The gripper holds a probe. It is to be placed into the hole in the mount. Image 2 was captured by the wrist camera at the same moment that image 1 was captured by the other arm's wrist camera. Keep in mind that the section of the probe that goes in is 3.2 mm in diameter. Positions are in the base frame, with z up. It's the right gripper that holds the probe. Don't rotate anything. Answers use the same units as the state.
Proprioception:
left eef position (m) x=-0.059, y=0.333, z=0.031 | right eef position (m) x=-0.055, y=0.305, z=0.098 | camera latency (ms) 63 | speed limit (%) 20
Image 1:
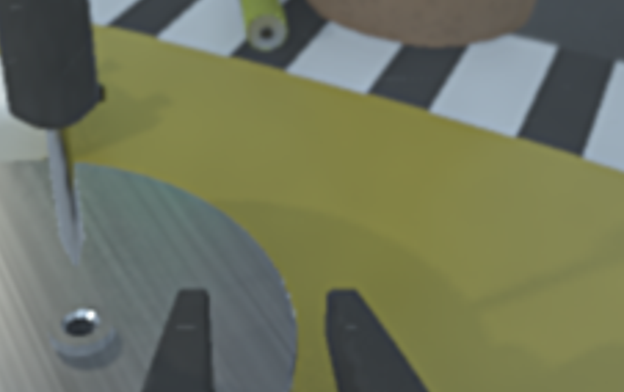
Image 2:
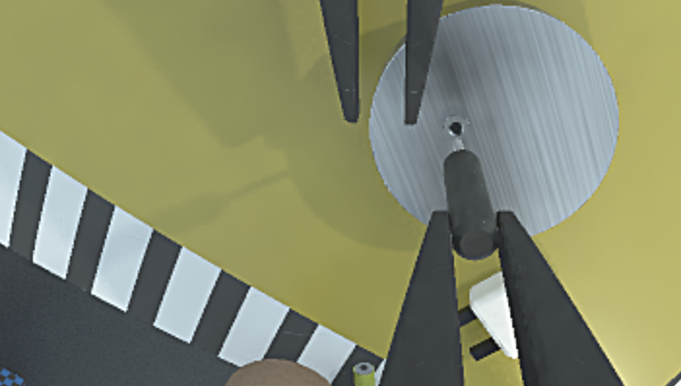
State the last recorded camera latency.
63 ms
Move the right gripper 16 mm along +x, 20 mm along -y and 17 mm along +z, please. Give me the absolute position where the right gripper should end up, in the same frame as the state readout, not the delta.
x=-0.039, y=0.285, z=0.115
